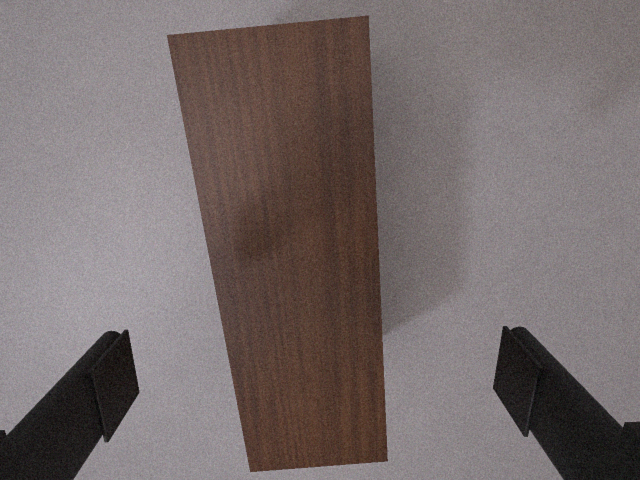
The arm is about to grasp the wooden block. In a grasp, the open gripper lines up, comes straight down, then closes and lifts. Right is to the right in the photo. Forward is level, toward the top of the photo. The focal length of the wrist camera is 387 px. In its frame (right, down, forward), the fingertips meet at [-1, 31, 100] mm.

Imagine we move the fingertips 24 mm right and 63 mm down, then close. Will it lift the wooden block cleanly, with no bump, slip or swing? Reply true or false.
false

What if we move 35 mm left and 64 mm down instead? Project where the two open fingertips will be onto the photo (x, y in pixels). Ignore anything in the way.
[116, 267] and [344, 266]

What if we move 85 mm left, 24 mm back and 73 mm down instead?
[25, 309] and [233, 307]

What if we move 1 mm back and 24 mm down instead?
[168, 317] and [463, 315]

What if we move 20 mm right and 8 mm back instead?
[216, 387] and [568, 383]
